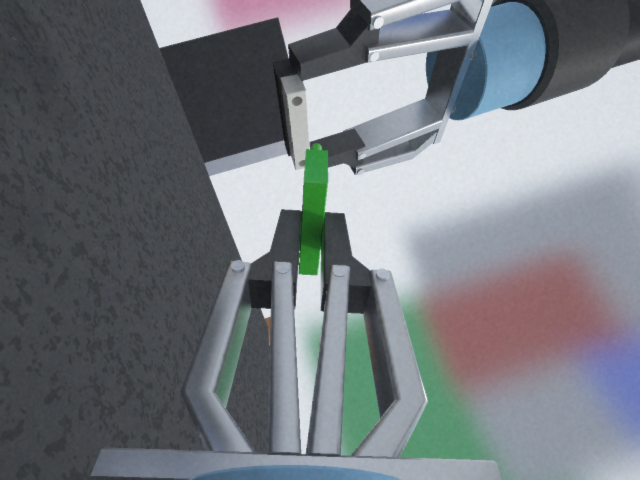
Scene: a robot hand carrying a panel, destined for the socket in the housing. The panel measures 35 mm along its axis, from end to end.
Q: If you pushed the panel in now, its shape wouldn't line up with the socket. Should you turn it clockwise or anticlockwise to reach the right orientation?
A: Turn it anticlockwise.
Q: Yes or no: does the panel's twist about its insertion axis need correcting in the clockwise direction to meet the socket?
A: No
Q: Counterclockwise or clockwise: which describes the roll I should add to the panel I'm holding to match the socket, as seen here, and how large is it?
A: Counterclockwise, 8°.
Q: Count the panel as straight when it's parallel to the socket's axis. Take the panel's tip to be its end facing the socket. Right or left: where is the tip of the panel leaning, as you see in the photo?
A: right
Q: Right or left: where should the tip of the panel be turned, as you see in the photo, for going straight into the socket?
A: left
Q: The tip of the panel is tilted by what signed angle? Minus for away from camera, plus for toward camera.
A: -18°
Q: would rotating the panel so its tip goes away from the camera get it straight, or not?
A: no
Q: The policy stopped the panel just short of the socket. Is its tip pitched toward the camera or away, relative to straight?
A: Its tip is pitched away from the camera.
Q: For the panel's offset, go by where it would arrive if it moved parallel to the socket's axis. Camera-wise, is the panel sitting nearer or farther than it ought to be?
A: farther
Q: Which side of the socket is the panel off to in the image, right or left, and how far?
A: Left, 1.7 mm
